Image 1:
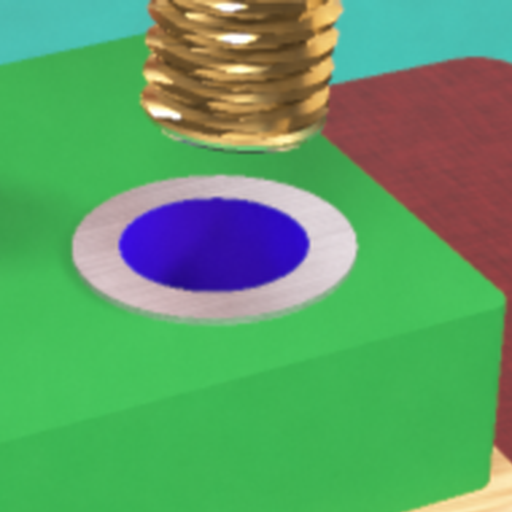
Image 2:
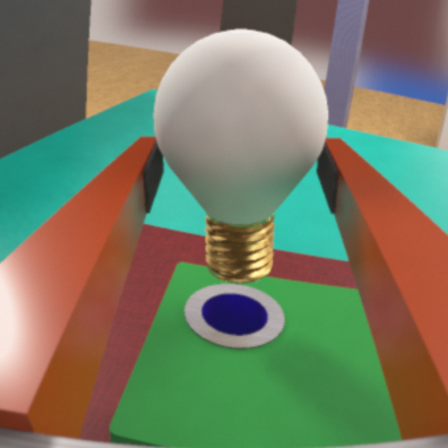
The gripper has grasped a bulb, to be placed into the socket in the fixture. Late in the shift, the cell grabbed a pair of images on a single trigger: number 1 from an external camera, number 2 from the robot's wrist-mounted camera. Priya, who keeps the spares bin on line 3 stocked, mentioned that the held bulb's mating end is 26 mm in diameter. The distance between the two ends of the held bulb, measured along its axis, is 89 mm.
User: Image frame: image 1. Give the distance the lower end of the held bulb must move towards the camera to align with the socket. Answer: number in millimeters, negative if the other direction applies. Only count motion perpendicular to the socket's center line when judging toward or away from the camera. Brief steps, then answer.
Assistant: Image 1: lower end at (233, 116), socket at (214, 243)
Image 2: lower end at (239, 265), socket at (234, 313)
Let g be the gap along the axis, d the offset away from image 1's camera, and s the offset to the right in image 1
s ≈ 2.6 mm
In image 1 it looks 16.9 mm out along the axis: 0.87 g + 0.49 d = 16.9
In image 2 it looks 18.6 mm out along the axis: 0.77 g - 0.56 d + 0.3 s = 18.6
Solving: g = 21.0 mm, d = -2.9 mm
Answer: -2.9

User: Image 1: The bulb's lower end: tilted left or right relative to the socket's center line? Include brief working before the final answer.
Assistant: Lower end at (233, 116)
10 mm back along its center line: (240, 46)
If it were straight, that would be at (233, 48)
The difference has a component of 7.0 px right
At about 7.53 px/mm, that's 7.0 / 7.53 = 0.9 mm
Its tail end leans asin(0.9 / 10) = 5° that way, so its lower end points left
Answer: left

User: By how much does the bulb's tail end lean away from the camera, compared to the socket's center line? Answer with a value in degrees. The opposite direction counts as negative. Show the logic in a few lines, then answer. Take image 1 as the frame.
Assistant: If it were straight, the bulb would be seen about 63° from end-on
It's seen about 67° from end-on
Its tail end leans 67 - 63 = 4° away from the camera, so its lower end points towards the camera
Answer: +4
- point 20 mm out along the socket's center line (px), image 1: (213, 114)
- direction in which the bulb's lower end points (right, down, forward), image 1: [-0.07, 0.81, 0.57]
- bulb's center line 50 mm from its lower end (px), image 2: (240, 144)
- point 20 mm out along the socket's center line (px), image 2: (241, 273)
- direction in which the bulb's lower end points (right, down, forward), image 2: [0.00, 0.94, 0.33]
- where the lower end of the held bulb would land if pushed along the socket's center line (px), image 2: (233, 307)
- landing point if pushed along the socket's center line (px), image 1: (232, 253)
